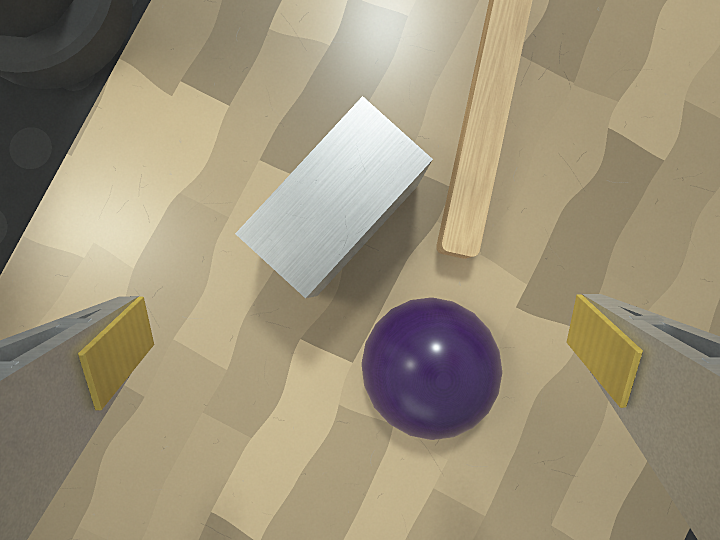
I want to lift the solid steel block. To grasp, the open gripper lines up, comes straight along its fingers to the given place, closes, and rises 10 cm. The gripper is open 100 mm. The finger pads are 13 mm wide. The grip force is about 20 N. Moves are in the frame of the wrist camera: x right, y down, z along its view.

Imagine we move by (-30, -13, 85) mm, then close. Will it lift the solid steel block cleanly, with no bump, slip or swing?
No.

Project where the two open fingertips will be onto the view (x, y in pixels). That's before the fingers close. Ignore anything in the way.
(175, 267) and (405, 266)
